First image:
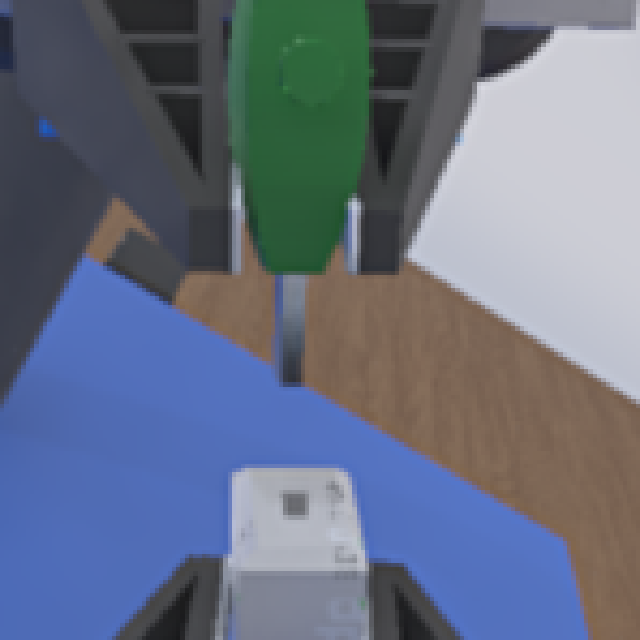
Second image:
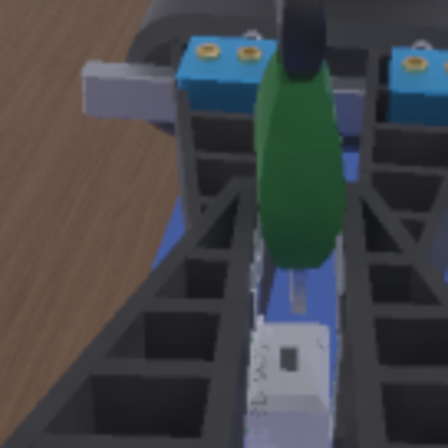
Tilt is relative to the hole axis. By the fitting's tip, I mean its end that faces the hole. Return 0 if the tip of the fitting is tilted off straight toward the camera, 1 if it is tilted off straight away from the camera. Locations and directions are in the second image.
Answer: 1

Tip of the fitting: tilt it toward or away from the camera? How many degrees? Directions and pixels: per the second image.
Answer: Toward, 11.7°

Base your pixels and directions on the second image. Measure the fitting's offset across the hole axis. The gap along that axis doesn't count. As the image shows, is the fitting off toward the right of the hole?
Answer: Yes

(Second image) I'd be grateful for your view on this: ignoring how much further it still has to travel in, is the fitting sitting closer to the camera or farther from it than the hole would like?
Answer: closer
